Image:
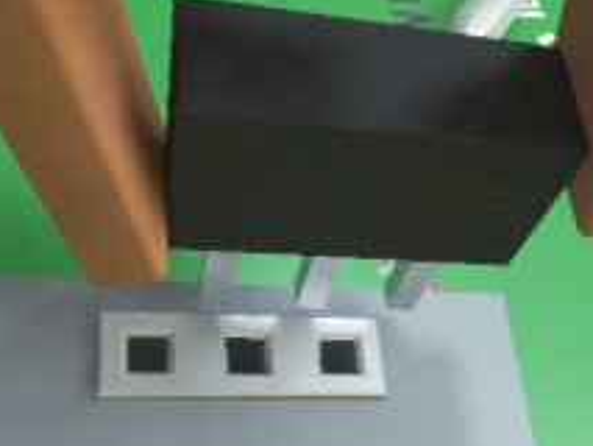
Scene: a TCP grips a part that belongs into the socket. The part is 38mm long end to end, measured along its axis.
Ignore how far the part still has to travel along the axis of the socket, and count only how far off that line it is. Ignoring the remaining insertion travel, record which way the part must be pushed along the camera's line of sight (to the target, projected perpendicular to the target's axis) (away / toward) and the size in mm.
Toward, 9.2 mm
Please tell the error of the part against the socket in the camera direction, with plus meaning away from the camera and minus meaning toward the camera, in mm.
+9.2 mm
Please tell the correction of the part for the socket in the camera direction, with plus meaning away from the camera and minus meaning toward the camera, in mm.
-9.2 mm
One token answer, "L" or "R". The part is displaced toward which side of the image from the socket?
R
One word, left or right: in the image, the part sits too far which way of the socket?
right
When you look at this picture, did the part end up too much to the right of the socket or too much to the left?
right
